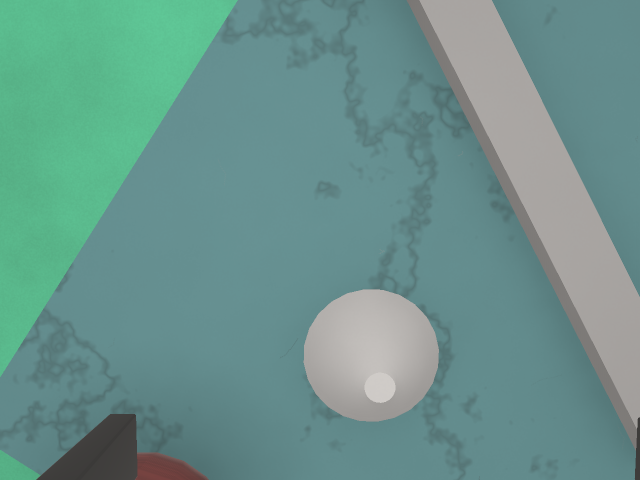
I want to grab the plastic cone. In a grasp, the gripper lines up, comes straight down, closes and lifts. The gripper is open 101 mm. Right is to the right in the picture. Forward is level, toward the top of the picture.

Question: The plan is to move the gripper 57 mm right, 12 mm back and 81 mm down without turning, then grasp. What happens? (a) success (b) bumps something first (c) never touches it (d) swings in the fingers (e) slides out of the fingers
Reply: b
